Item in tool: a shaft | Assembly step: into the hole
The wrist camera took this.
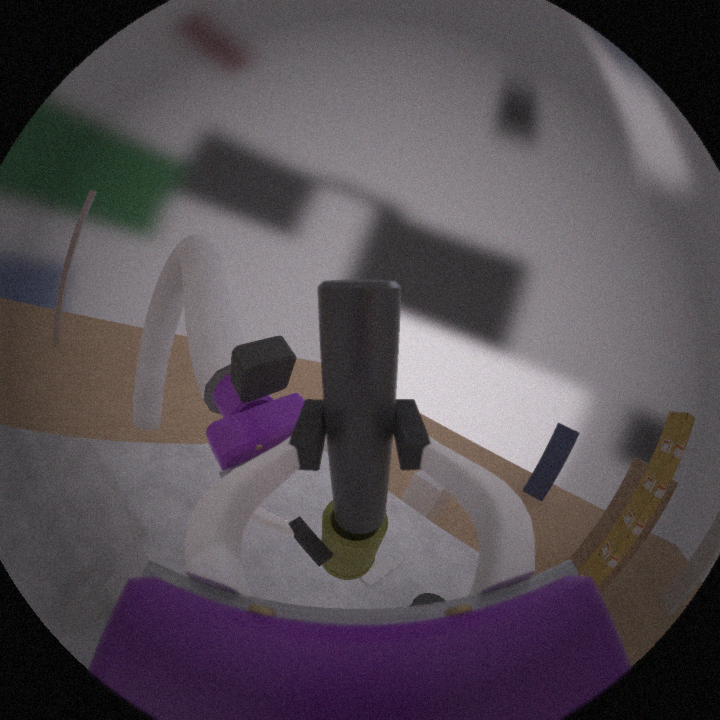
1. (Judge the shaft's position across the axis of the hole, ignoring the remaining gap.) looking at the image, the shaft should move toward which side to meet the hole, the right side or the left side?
the left side

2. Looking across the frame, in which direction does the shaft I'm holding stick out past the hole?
To the right.

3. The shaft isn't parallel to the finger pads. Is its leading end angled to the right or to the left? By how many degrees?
0°

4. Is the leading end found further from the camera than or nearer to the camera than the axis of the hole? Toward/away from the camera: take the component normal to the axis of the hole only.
further

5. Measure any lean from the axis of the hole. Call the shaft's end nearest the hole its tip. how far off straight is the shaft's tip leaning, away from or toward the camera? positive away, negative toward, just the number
-4°

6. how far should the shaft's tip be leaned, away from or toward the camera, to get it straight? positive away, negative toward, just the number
+4°

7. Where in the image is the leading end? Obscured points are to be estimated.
(360, 515)

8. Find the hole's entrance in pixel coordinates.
(355, 519)

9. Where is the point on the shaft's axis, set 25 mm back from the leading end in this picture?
(360, 490)

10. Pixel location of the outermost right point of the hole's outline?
(380, 524)

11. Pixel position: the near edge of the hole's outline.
(350, 540)

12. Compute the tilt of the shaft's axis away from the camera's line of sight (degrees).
35

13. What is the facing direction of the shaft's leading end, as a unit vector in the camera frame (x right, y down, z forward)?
[0.01, 0.94, 0.35]

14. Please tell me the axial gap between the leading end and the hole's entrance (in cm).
0.38

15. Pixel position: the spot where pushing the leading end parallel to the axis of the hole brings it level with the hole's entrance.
(359, 517)
